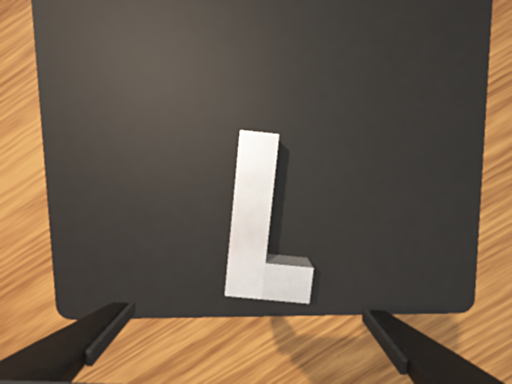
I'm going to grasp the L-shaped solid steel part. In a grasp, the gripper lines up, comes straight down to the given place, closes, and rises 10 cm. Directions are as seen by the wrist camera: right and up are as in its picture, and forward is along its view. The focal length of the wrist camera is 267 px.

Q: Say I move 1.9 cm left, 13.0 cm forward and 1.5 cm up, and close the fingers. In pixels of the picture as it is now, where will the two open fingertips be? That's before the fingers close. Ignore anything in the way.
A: (183, 222) and (278, 225)

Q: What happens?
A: It's held firmly, and lifts cleanly.

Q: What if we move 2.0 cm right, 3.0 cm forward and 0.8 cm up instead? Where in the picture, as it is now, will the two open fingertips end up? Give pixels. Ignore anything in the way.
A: (207, 263) and (378, 268)

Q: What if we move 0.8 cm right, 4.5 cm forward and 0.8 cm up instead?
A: (189, 254) and (342, 259)

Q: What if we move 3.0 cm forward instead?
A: (164, 279) and (336, 285)

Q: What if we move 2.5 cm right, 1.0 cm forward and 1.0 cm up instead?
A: (212, 271) and (415, 277)

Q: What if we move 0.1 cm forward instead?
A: (137, 306) and (360, 313)

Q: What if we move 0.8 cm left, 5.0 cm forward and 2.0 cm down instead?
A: (161, 305) and (309, 309)

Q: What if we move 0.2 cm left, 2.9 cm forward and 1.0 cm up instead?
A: (159, 258) and (332, 264)
